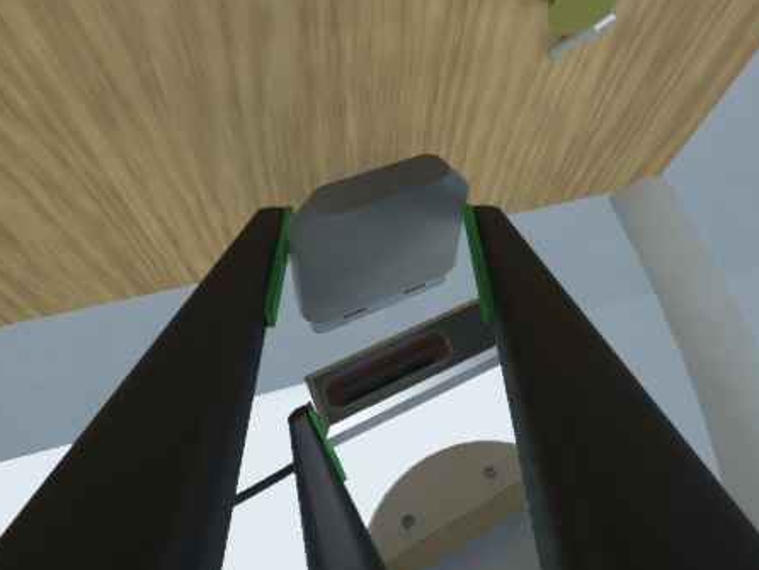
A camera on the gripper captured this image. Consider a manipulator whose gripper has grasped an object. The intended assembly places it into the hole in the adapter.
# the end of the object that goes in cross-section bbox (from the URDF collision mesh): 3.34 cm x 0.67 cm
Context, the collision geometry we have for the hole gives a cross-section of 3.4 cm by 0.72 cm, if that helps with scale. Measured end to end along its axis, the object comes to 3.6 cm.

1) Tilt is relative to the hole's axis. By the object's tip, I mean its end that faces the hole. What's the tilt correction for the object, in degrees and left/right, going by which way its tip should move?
1.6° right

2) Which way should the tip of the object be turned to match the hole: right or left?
Right

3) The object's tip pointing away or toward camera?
toward

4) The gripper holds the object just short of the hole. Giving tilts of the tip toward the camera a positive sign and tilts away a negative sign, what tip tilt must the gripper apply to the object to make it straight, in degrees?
-12.3°

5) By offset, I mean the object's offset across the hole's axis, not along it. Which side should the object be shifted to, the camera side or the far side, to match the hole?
The camera side, 7.9 mm.

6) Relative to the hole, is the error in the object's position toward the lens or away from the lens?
Away from the lens

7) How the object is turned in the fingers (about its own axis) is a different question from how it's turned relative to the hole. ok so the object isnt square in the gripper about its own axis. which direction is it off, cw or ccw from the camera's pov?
ccw

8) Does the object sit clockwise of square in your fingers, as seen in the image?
No

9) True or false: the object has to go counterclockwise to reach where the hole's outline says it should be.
False.

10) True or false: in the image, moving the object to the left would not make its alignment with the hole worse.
False
